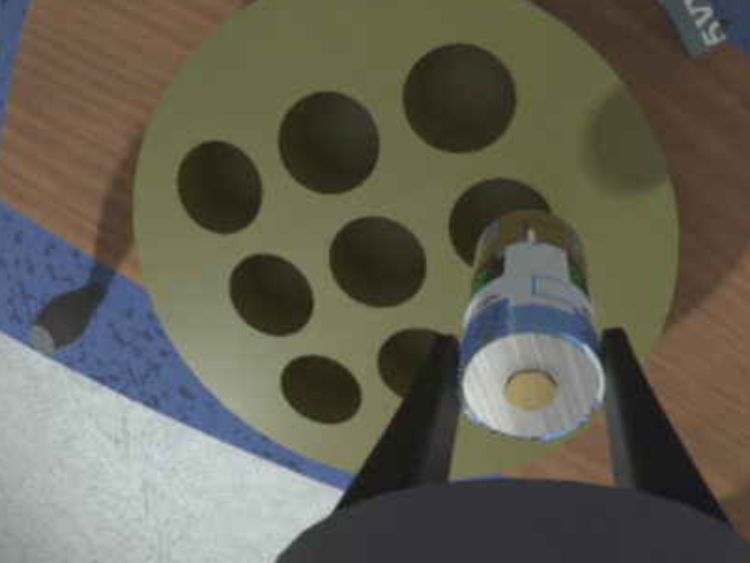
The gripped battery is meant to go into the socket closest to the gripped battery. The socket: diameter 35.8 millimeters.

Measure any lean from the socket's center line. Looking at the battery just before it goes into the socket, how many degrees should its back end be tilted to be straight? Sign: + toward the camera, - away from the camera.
+4°

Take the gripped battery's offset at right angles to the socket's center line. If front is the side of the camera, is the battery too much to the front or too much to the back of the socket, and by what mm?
Too much to the back, 1.1 mm.

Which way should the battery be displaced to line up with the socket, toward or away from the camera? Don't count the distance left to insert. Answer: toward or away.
toward

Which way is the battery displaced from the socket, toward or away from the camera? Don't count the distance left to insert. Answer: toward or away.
away

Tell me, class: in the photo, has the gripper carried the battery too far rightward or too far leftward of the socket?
It has carried it too far rightward.

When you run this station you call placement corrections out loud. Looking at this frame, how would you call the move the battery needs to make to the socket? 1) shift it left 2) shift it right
1
